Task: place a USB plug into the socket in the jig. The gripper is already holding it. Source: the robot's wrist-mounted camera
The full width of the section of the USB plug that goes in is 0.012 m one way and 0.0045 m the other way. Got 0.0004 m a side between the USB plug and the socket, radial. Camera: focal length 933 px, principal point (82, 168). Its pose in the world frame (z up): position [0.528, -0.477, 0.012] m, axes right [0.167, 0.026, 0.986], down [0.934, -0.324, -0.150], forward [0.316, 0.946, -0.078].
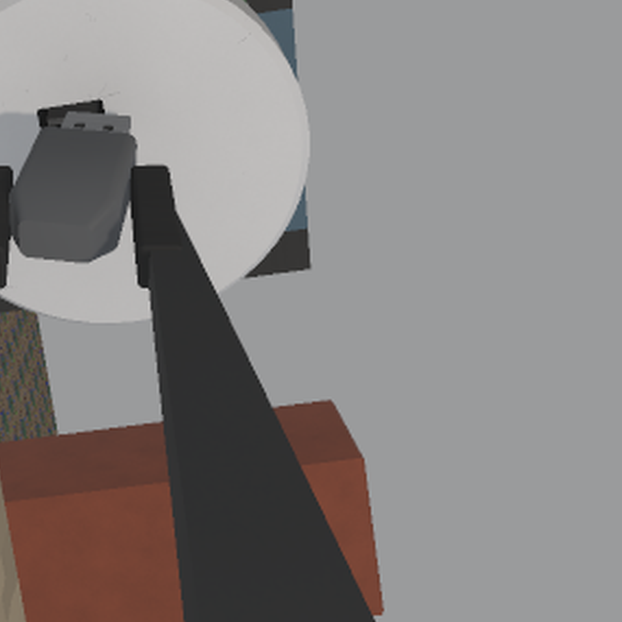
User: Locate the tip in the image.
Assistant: (98, 123)
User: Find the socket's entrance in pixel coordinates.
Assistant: (71, 116)
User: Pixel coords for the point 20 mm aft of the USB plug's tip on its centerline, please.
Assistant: (79, 176)
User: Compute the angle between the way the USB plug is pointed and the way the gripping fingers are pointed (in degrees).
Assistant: 11
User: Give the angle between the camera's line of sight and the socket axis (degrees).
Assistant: 25
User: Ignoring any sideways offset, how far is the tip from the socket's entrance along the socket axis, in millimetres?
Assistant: 3 mm
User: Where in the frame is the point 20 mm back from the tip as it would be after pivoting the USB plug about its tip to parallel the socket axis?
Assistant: (100, 173)
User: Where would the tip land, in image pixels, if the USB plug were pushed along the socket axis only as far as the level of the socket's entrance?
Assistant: (98, 117)
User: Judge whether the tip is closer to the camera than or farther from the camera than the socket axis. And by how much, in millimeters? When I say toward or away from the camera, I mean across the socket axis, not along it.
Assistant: 0 mm
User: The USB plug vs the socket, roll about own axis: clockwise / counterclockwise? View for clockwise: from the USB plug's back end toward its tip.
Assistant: clockwise
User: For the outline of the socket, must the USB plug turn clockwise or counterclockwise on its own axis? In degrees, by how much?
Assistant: 10° counterclockwise
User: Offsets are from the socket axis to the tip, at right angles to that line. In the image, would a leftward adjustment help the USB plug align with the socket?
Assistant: Yes
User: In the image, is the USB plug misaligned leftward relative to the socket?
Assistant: No
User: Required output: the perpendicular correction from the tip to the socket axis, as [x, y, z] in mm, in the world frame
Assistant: [-1.1, -0.2, -5.1]
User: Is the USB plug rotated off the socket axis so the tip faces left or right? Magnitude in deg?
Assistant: 10° right
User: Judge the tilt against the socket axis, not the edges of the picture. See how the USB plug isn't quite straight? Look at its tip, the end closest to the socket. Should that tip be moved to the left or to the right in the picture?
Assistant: Left
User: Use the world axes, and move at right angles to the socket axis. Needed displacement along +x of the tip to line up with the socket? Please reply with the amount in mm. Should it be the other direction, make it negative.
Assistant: -1
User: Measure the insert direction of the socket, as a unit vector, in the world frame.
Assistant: [-0.15, 0.99, 0.00]
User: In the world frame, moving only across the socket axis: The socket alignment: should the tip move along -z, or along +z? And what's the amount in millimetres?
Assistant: 5 mm -z
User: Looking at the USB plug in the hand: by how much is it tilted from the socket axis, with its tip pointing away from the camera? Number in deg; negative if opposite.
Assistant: -2
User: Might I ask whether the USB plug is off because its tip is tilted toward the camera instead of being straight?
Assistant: Yes
